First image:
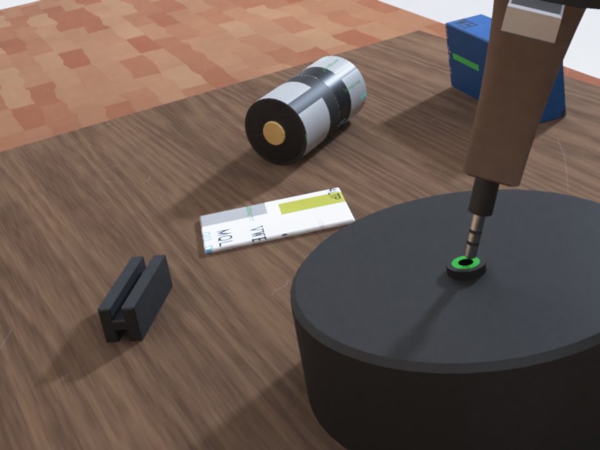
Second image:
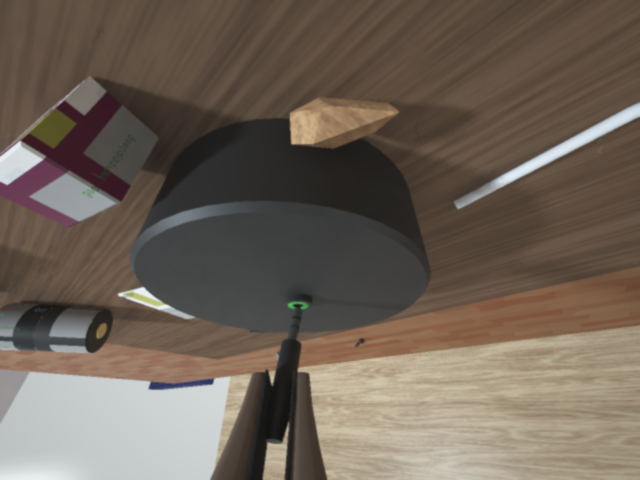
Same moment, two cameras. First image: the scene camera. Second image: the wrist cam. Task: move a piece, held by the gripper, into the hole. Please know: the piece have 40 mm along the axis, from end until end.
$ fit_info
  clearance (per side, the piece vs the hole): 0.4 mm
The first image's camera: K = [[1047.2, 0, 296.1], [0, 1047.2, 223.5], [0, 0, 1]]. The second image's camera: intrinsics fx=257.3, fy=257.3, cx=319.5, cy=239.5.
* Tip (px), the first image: (469, 257)
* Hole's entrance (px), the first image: (465, 262)
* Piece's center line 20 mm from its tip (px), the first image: (484, 191)
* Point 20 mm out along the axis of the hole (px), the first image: (458, 197)
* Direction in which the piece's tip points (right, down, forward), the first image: [-0.14, 0.90, 0.41]
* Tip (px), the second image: (298, 308)
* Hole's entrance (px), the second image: (298, 305)
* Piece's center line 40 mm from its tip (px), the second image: (273, 441)
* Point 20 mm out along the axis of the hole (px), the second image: (295, 363)
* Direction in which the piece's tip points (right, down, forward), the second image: [0.09, -0.63, 0.77]
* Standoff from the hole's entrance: 2 mm
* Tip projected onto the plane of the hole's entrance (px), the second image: (298, 304)
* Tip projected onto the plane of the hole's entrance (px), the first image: (470, 262)
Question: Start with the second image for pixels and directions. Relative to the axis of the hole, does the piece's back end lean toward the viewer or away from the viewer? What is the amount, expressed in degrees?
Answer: Toward, 16 deg
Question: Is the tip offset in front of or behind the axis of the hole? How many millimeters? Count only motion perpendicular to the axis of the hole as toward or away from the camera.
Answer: In front, 1 mm
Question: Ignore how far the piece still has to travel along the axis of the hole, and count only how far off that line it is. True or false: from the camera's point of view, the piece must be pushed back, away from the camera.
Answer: True
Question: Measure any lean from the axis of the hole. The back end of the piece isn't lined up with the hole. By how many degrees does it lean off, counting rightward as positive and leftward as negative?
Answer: -6°
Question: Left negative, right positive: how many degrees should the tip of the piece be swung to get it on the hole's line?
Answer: -6°
